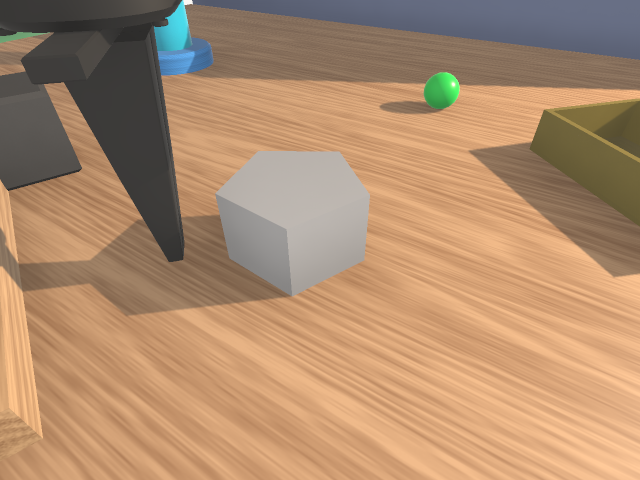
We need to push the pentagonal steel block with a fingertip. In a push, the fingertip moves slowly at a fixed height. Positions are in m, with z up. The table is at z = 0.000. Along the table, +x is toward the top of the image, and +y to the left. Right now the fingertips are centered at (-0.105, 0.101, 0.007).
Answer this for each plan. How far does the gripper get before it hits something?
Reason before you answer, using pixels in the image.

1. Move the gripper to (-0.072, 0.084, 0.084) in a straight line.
Path of the gripper's tip: (177, 253) to (195, 72)
Height above the table: 0.007 m to 0.084 m
Nothing is in the way.
Answer: All the way
